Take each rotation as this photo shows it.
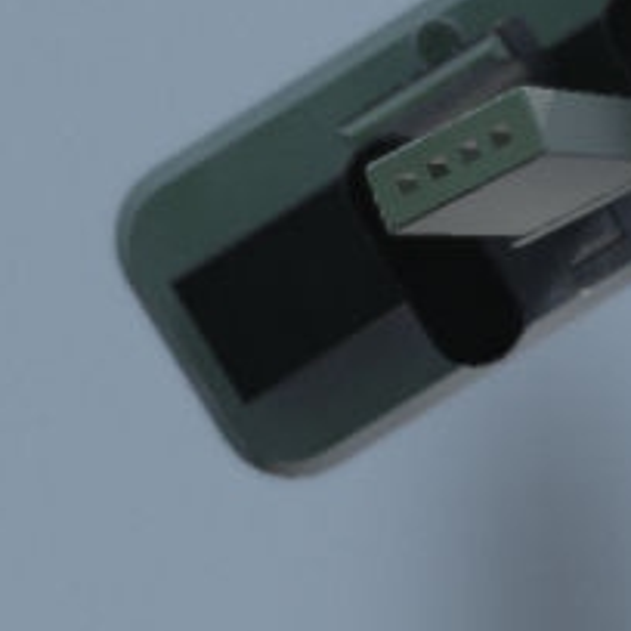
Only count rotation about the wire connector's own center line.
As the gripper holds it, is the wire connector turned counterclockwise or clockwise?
clockwise
